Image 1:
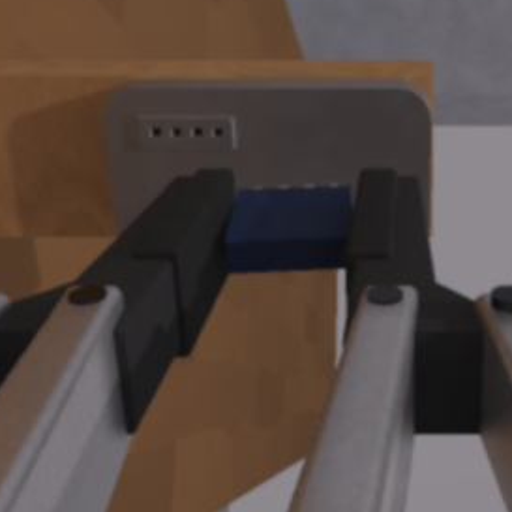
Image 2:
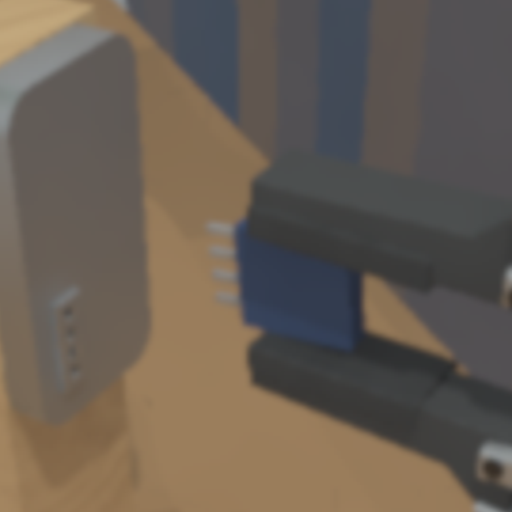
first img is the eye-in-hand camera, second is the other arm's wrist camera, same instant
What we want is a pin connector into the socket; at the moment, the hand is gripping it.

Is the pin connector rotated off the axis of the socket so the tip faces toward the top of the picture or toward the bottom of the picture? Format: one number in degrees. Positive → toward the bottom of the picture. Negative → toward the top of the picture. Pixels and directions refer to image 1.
-0.6
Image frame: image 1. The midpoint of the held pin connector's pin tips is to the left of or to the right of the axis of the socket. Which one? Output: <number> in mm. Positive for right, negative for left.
32.1
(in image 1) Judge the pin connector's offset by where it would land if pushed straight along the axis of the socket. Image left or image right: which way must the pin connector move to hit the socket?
Image left
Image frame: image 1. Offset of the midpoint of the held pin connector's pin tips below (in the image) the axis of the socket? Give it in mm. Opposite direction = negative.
0.9
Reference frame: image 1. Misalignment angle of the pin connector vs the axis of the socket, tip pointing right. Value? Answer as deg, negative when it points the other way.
-6.1
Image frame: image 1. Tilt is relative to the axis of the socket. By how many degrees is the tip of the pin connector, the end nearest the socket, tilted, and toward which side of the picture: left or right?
6.1° to the left
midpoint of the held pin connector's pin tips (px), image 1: (296, 188)
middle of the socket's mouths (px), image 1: (186, 132)
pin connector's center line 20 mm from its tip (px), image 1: (293, 226)
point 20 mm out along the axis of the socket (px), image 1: (163, 156)
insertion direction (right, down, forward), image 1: [0.00, -0.34, 0.94]
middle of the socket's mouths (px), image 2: (72, 343)
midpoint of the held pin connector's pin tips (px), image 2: (212, 263)
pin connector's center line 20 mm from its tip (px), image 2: (298, 281)
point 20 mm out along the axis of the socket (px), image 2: (143, 370)
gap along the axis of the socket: 38.6 mm
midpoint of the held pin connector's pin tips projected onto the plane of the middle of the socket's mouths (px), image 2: (61, 212)
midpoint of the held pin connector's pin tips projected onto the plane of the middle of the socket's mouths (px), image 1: (317, 136)
